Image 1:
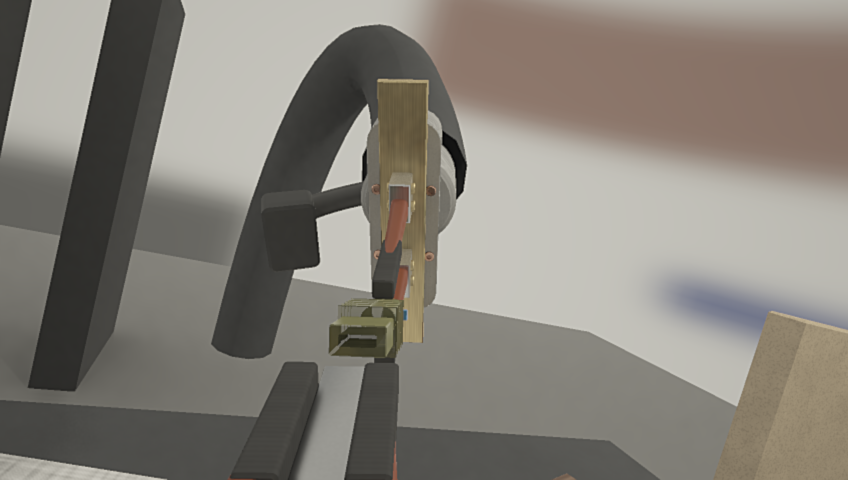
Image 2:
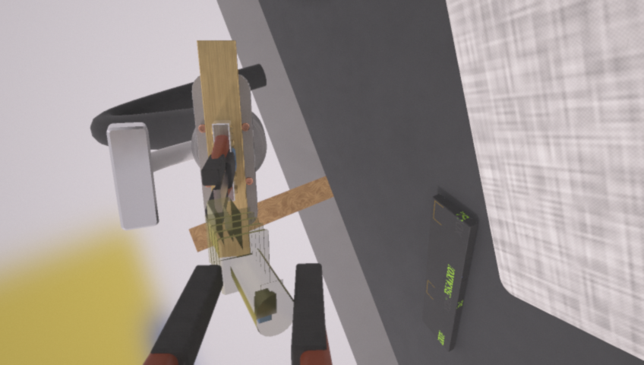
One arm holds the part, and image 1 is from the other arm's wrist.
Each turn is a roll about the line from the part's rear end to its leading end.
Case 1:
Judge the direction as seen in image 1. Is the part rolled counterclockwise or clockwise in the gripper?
Counterclockwise
